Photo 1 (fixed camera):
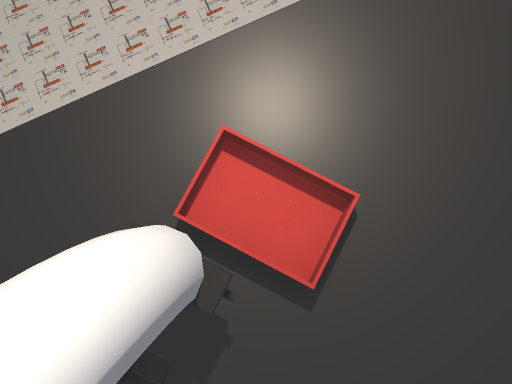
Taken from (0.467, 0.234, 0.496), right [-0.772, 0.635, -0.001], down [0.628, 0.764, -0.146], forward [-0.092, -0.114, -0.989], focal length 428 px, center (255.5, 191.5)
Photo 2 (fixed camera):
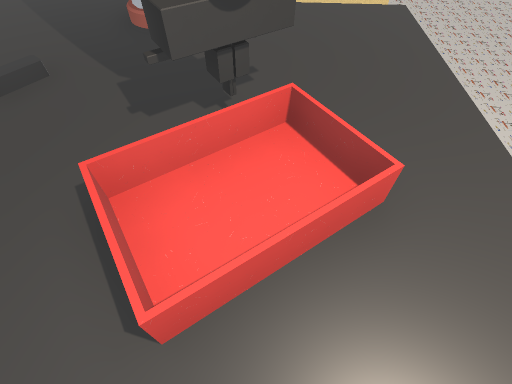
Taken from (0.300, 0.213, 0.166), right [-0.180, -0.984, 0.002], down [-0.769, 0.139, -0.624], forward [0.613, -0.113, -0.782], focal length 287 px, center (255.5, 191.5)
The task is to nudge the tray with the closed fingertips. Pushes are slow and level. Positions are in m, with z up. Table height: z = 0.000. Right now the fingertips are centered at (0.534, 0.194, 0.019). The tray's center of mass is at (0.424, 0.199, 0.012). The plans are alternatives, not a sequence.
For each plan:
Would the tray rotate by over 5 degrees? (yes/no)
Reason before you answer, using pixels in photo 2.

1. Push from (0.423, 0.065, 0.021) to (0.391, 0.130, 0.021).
Center of mass: (242, 190)
Path: (427, 157) to (359, 206)
Looking along the push, its line passes 0.061 m left of the center of mass.
Pushing on the left turns it clockwise.
Answer: yes

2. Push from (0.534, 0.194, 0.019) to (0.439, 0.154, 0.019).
Center of mass: (242, 190)
Path: (229, 92) to (301, 159)
Looking along the push, its line passes 0.048 m left of the center of mass.
Pushing on the left turns it clockwise.
Answer: yes

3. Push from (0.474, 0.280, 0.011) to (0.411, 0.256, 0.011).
Center of mass: (242, 190)
Path: (128, 156) to (158, 218)
Looking along the push, its line passes 0.057 m right of the center of mass.
Pushing on the right turns it counterclockwise.
Answer: yes

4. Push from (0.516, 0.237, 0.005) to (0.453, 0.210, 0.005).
Center of mass: (242, 190)
Path: (185, 121) to (223, 168)
Looking along the push, its line passes 0.001 m left of the center of mass.
That leaves almost no lever to turn it.
Answer: no

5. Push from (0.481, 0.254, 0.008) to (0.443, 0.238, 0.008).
Center of mass: (242, 190)
Path: (164, 148) to (186, 180)
Looking along the push, its line passes 0.028 m right of the center of mass.
Pushing on the right turns it counterclockwise.
Answer: yes
